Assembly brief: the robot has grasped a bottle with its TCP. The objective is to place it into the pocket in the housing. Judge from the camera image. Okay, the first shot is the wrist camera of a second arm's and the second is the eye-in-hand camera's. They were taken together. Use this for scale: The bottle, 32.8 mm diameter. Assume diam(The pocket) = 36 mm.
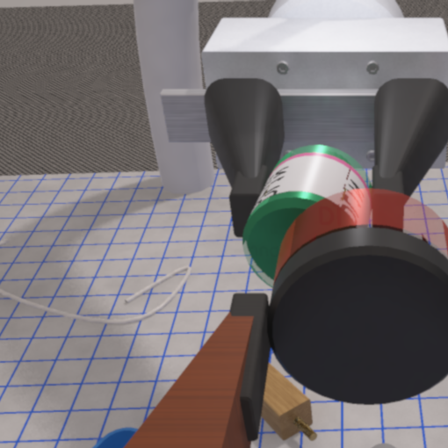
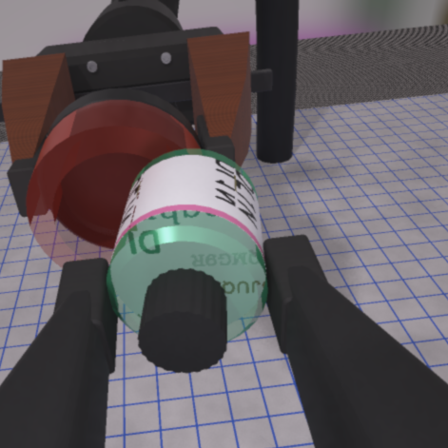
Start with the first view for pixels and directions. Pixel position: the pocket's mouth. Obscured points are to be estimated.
[368, 270]
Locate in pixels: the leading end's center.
[299, 254]
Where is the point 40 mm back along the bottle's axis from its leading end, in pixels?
[324, 186]
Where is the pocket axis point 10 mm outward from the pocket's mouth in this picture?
[368, 250]
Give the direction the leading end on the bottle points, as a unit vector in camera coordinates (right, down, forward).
[-0.12, 0.61, -0.78]
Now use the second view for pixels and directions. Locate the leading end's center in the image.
[193, 205]
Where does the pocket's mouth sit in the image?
[122, 216]
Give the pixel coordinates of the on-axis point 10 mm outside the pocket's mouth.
[120, 237]
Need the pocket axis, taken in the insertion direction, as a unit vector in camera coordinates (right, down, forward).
[-0.07, -0.64, 0.77]
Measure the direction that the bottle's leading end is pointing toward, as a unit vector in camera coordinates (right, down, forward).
[0.05, -0.65, 0.76]
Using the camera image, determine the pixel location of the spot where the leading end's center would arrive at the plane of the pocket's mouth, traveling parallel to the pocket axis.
[192, 198]
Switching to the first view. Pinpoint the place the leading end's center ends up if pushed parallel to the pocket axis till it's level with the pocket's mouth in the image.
[298, 261]
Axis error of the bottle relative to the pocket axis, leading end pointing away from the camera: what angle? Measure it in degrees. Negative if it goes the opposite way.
1
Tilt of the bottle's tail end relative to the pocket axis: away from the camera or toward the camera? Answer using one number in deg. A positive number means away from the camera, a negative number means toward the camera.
-1
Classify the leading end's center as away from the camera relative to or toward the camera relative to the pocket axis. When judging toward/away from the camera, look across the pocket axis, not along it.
toward
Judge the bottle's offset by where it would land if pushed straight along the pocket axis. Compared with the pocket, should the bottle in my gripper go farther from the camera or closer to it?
It should go farther from the camera.
